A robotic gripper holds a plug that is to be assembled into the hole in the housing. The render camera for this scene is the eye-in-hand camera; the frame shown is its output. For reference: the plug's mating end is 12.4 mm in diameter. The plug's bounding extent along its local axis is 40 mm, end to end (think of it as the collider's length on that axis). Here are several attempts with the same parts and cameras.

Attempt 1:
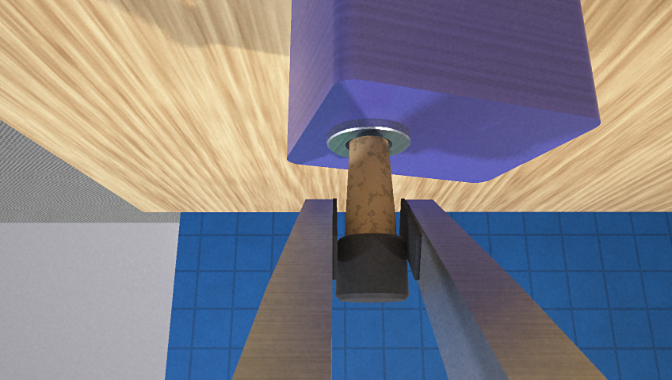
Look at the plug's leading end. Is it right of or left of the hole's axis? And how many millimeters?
Right, 0.1 mm

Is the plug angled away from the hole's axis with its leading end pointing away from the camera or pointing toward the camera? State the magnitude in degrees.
0.0°
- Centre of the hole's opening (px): (368, 145)
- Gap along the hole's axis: 2.1 mm

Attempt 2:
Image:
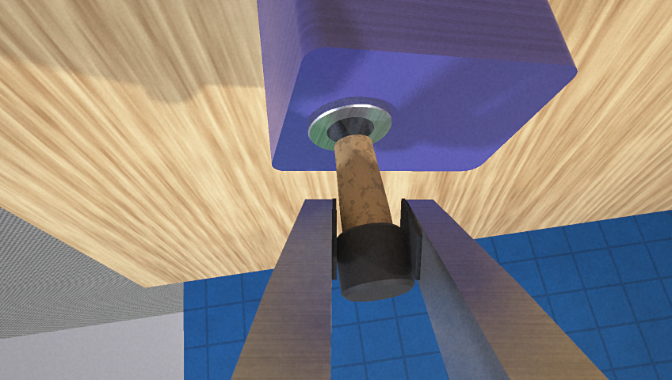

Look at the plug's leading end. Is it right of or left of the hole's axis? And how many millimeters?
Right, 0.1 mm

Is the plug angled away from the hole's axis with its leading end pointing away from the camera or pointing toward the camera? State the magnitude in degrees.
Toward, 0.4°
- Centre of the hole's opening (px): (350, 130)
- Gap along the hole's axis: 4.6 mm

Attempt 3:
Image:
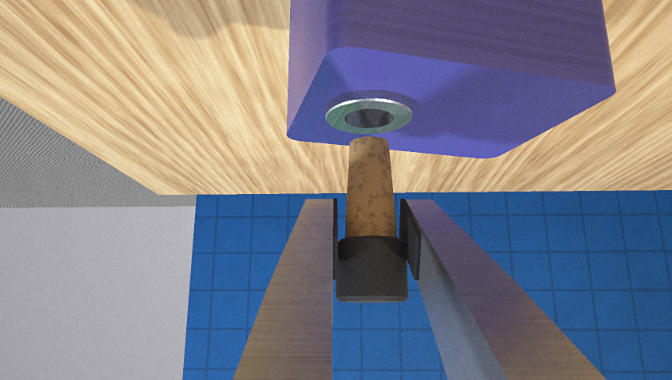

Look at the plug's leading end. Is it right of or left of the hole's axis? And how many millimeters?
0.0 mm

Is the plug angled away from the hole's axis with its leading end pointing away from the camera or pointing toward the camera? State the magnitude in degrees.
0.0°
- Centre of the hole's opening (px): (368, 118)
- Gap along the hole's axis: 6.9 mm
